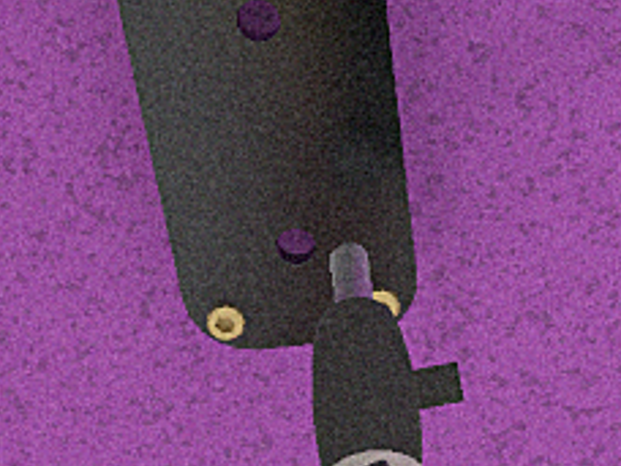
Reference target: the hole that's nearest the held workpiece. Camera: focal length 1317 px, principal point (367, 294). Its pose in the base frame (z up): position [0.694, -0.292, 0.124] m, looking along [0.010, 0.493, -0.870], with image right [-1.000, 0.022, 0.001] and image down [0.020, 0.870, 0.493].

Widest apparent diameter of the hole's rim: 40 px
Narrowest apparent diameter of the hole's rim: 35 px
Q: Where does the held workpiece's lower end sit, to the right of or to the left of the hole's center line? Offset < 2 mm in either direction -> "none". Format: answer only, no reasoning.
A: Right
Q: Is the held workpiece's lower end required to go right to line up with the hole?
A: No
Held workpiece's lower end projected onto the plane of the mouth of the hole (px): (350, 217)
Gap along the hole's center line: 11.3 mm
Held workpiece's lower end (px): (349, 257)
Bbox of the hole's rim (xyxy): [275, 229, 315, 264]
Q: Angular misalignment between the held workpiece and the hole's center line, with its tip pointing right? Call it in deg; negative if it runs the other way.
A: -5
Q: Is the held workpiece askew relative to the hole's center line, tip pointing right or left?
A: Left
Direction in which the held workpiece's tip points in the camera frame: [-0.08, -0.64, 0.76]
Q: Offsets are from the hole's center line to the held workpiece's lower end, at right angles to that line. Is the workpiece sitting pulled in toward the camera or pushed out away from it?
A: Pulled in toward the camera, 5.0 mm.
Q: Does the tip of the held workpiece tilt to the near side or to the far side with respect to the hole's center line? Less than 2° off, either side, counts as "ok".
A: Near side
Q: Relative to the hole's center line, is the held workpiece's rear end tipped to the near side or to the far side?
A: Far side
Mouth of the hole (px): (295, 247)
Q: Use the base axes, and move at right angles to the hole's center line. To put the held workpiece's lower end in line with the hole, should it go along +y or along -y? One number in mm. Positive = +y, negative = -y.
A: 4.3
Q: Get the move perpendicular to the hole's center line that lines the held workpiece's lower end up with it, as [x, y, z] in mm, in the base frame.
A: [7.4, 4.3, 0.0]
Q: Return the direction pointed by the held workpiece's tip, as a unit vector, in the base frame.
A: [0.07, -0.18, -0.98]
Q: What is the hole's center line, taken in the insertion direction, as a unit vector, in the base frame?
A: [0.00, 0.00, -1.00]
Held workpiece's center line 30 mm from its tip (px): (368, 430)
